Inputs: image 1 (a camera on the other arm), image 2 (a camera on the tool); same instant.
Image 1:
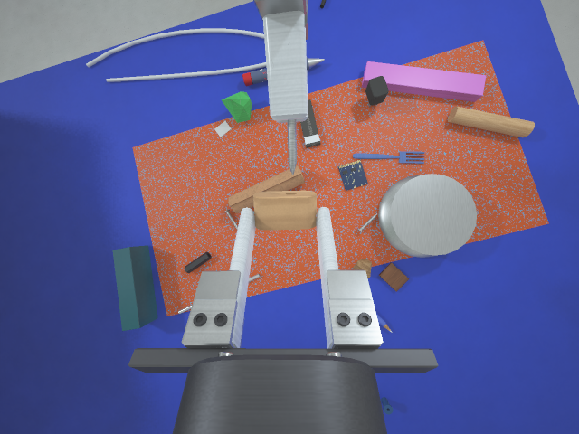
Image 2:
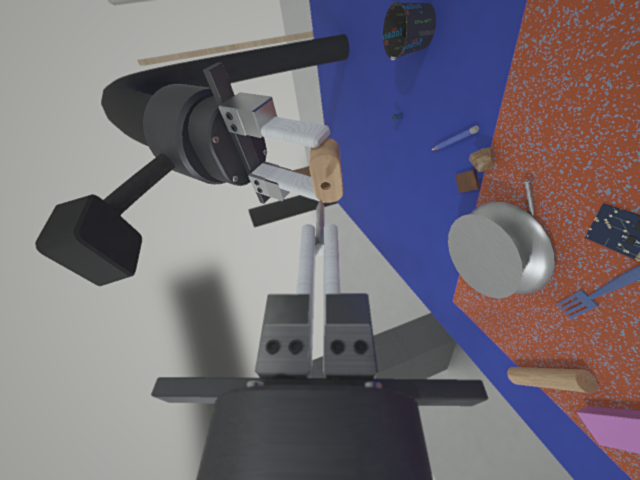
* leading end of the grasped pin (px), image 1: (292, 175)
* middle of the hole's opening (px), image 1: (291, 193)
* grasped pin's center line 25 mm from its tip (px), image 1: (291, 126)
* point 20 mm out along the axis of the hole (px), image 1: (290, 158)
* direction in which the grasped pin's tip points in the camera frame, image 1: [0.02, 0.96, 0.29]
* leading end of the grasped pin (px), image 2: (320, 199)
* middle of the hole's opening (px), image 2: (325, 186)
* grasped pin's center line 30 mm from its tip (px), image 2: (320, 237)
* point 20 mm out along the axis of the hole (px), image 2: (325, 207)
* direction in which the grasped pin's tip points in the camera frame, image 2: [0.02, -0.78, 0.63]
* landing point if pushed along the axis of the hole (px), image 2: (320, 188)
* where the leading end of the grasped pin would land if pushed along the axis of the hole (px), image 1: (293, 194)
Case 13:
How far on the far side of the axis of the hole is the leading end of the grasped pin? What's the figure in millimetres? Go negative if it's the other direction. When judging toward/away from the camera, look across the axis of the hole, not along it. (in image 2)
1.7
